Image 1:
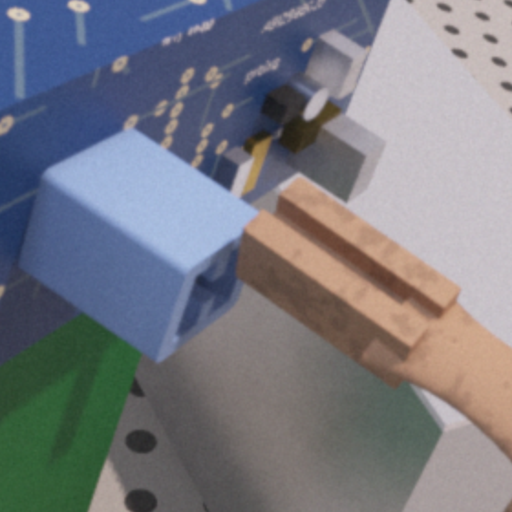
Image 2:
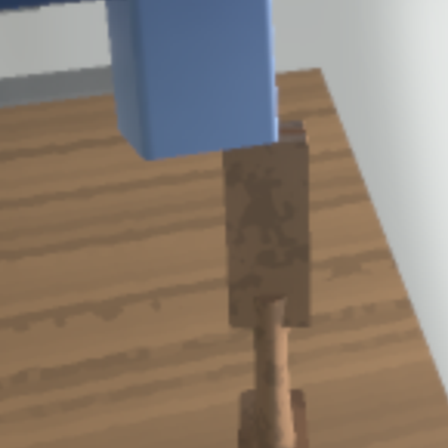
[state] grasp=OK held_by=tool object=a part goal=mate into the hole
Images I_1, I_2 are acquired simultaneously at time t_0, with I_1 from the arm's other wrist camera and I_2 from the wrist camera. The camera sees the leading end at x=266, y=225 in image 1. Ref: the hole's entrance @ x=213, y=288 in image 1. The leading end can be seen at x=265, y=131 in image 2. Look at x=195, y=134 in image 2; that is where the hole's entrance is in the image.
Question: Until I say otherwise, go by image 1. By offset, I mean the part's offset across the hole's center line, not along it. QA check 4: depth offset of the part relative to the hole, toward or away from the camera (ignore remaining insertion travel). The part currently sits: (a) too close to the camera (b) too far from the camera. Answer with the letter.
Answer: a
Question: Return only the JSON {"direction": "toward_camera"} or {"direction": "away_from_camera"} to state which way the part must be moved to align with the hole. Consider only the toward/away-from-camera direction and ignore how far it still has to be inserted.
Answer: {"direction": "away_from_camera"}
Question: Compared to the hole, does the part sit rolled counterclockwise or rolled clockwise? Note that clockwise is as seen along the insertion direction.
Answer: counterclockwise
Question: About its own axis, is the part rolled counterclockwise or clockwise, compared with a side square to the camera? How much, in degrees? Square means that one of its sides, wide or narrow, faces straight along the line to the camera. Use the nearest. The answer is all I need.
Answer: clockwise, 31°
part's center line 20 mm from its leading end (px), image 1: x=464, y=364
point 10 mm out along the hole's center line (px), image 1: x=311, y=355
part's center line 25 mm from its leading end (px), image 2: x=272, y=397
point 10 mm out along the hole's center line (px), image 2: x=204, y=251
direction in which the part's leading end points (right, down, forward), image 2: [-0.03, -0.95, -0.32]
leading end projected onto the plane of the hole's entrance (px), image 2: x=264, y=116
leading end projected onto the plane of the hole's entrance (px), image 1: x=253, y=216
